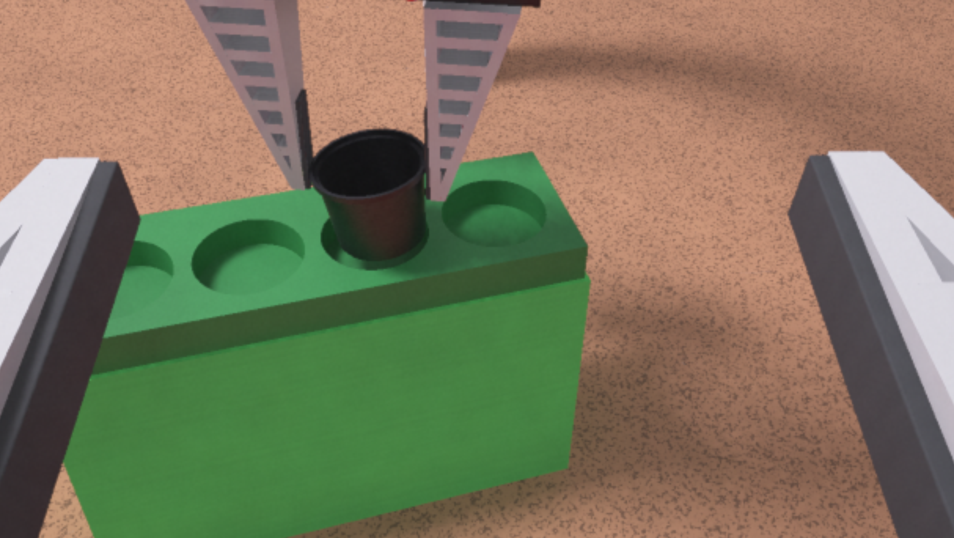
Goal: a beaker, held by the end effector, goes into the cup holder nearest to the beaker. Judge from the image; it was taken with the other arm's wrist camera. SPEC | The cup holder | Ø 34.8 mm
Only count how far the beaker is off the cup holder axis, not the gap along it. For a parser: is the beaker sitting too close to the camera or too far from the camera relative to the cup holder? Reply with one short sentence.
It is too close to the camera.
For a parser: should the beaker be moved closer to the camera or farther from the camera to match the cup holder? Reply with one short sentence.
It should be moved farther from the camera.
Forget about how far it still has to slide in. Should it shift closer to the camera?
No
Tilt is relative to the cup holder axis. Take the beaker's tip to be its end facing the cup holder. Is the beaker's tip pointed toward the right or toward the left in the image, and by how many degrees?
Toward the right, 6°
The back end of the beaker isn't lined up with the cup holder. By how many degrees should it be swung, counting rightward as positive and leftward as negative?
+6°
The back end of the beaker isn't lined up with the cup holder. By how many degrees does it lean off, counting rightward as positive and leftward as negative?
-6°
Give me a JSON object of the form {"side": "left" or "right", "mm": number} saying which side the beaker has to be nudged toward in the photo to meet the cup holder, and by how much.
{"side": "left", "mm": 2.3}
